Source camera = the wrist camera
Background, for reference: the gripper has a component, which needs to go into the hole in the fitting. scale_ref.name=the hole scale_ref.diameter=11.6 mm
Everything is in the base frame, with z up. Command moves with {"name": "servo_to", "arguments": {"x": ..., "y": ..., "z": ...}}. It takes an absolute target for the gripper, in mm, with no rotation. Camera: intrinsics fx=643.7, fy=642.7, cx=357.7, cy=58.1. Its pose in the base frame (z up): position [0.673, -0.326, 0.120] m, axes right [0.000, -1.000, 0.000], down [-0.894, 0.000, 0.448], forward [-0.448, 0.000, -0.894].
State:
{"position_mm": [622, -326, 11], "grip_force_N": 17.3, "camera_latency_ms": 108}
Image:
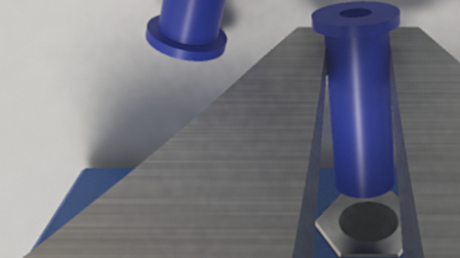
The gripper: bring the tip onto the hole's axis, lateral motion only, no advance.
{"name": "servo_to", "arguments": {"x": 622, "y": -327, "z": 11}}
